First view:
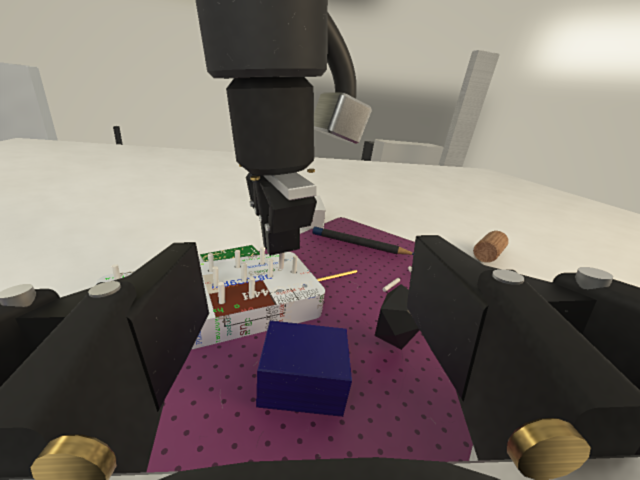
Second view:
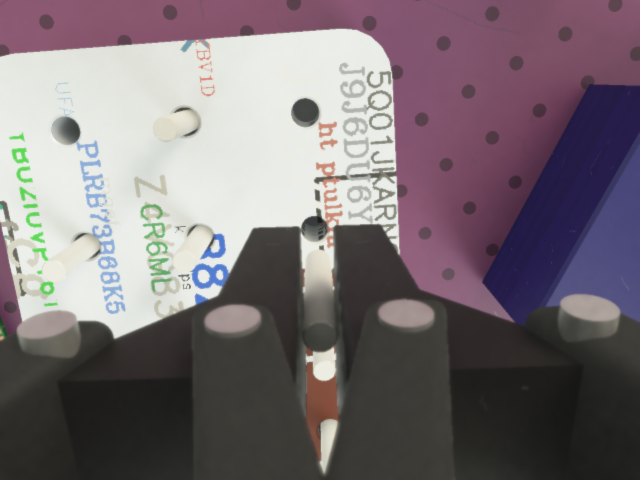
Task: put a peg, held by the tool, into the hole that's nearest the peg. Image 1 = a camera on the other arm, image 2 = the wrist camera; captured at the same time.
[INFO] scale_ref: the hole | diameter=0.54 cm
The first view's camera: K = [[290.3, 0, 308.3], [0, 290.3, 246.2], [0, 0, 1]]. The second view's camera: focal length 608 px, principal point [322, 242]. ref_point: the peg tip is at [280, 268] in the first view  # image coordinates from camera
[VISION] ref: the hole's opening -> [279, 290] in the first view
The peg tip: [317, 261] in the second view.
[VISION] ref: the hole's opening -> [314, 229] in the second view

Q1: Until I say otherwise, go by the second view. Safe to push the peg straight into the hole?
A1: Not yet. Move the peg 1 mm left. Then guide it straight in.
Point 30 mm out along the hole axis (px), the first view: [281, 257]
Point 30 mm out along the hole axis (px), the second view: [314, 278]
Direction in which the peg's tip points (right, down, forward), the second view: [-0.02, -0.27, 0.96]
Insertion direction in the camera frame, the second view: [-0.02, -0.26, 0.96]
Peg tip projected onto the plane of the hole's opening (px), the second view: [317, 229]
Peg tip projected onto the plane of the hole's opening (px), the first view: [279, 290]
